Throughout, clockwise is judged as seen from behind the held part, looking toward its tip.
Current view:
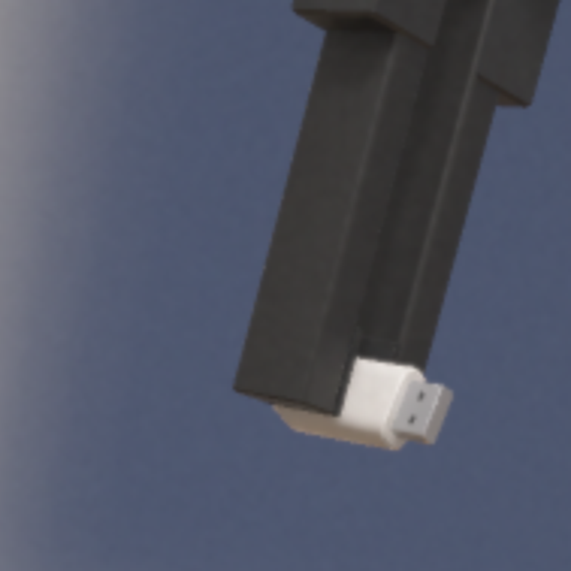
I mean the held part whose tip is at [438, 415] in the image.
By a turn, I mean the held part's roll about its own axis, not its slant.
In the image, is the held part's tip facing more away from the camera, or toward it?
Toward
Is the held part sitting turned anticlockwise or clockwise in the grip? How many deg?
11° anticlockwise
